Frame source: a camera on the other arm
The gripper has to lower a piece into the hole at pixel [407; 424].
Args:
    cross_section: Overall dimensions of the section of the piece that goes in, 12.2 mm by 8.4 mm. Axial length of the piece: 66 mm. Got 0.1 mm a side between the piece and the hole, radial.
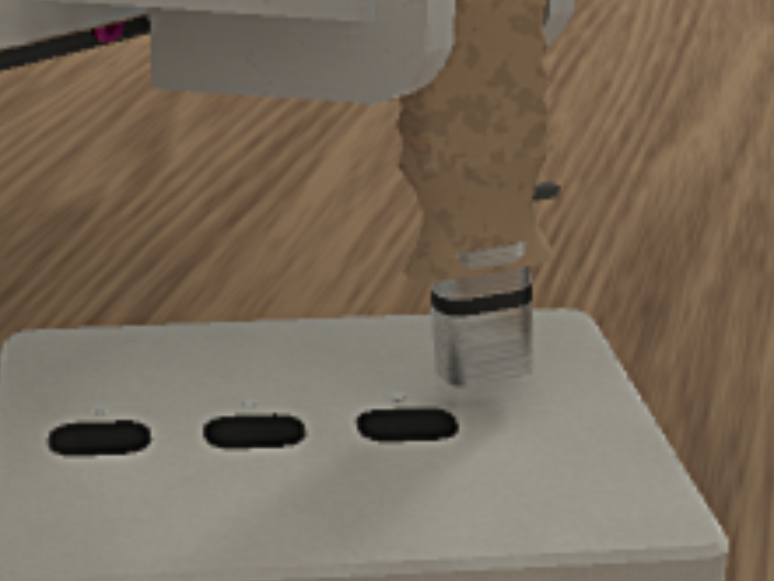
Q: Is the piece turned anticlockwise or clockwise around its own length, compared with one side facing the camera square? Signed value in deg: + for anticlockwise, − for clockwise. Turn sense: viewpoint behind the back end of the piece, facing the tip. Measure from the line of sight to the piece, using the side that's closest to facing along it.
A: 22
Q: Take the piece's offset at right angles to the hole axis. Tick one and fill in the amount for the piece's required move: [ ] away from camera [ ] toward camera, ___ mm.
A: Toward camera, 9 mm
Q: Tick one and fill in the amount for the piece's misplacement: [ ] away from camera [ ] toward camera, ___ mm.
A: Away from camera, 9 mm
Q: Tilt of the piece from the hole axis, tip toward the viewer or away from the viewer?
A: toward
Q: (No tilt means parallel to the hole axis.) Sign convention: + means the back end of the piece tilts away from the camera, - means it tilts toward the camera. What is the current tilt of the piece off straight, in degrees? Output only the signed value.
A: +6
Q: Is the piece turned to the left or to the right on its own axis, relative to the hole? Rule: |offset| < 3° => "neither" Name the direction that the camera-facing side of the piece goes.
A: right
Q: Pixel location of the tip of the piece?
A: (485, 371)
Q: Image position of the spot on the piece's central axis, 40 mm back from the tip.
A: (470, 56)
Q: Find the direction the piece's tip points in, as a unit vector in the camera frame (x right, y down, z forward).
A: [0.09, 0.94, 0.32]
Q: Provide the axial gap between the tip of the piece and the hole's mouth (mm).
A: 3 mm
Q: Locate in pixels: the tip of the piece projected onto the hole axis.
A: (408, 401)
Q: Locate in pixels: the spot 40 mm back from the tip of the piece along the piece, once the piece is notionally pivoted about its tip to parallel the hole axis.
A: (502, 64)
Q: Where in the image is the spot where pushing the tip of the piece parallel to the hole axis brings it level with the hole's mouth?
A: (483, 394)
